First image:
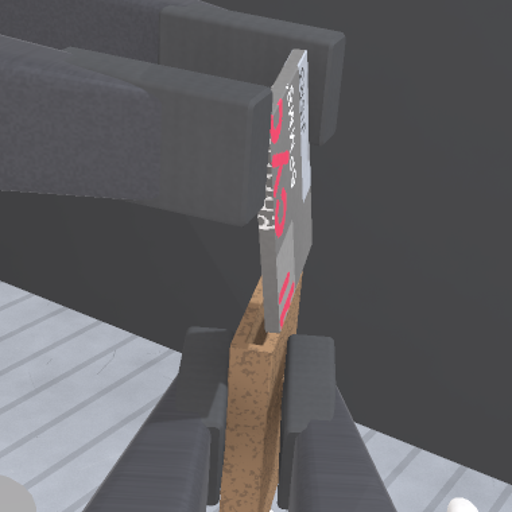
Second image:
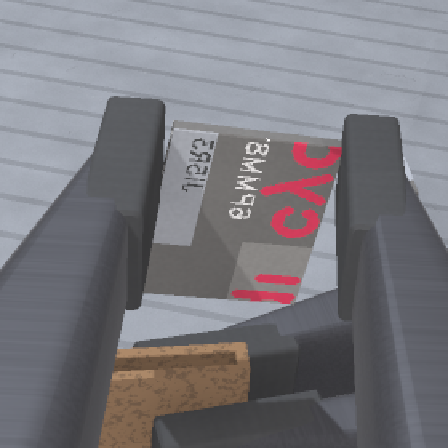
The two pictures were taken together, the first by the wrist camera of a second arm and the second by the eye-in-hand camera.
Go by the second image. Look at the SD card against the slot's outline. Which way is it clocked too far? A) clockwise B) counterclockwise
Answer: A

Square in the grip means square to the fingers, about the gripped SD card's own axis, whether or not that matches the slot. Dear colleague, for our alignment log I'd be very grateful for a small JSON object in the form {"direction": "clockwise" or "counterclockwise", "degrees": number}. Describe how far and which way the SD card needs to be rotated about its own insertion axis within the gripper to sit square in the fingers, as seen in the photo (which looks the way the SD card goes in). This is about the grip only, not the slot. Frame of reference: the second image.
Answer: {"direction": "clockwise", "degrees": 6}

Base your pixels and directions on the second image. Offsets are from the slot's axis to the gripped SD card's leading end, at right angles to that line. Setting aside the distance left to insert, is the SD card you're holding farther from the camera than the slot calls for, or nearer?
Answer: Farther

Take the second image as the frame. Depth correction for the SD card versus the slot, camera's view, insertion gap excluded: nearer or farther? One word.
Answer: nearer

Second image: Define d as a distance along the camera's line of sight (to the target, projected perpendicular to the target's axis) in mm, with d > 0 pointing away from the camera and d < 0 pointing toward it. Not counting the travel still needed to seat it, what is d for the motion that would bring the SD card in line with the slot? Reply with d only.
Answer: -5.1

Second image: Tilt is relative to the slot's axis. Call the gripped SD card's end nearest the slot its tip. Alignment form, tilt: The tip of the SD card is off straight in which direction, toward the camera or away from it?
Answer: The tip is off straight by 5° away from the camera.

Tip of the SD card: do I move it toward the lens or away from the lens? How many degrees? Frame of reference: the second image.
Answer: Toward the lens, 5°

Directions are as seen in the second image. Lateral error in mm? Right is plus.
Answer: 8.9 mm

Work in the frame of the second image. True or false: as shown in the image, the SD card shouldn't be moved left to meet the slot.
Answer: False

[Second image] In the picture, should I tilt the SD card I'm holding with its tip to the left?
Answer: No
